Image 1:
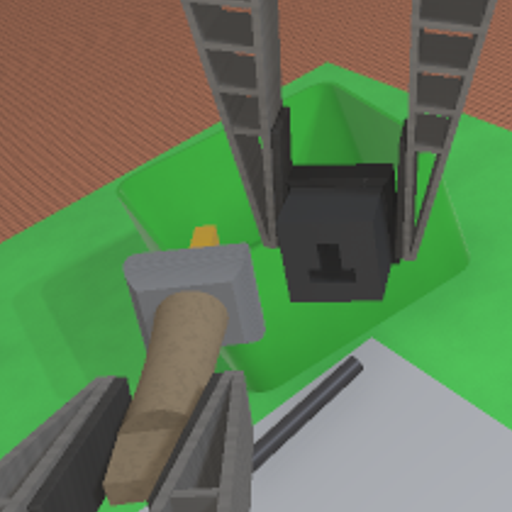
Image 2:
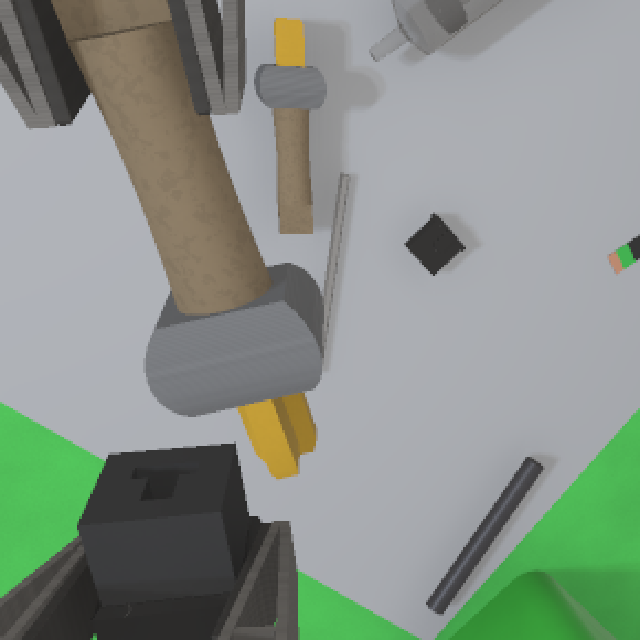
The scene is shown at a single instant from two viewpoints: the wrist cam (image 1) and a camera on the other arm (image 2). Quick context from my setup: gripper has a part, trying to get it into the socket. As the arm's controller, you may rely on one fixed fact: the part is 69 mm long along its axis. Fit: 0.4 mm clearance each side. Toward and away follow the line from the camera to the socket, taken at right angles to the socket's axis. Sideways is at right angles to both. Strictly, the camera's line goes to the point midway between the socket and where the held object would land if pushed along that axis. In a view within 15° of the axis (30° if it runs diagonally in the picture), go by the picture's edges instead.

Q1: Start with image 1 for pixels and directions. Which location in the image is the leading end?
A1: [211, 241]

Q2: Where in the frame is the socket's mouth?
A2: [330, 263]

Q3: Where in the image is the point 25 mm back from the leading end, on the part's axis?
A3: [193, 312]

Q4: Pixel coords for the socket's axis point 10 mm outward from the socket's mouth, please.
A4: [321, 290]

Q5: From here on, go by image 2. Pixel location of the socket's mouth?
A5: [162, 481]

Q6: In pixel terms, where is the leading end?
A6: [289, 463]

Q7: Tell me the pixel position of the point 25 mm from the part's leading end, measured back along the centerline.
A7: [229, 306]

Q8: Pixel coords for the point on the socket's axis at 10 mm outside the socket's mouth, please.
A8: [148, 425]

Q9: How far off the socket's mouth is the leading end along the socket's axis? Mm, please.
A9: 7.6 mm

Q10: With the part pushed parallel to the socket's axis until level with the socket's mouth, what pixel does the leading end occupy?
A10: [295, 506]

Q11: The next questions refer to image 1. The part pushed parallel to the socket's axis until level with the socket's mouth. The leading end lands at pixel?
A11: [221, 221]

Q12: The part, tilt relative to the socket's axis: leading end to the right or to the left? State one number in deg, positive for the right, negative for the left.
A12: -8

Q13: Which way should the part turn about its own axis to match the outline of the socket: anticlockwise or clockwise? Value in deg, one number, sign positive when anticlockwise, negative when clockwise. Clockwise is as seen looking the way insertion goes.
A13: 0

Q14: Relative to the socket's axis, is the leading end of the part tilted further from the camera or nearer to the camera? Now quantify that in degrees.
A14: 6° further

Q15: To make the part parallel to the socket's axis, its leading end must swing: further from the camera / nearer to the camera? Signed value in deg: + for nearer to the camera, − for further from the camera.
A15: 6

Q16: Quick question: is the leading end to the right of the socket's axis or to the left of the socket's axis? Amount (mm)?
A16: 23.2 mm left

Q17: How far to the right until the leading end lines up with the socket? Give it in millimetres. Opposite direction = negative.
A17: 23.2

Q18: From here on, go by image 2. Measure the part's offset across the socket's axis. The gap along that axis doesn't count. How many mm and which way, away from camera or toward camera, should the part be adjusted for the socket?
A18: 14.7 mm away from the camera.
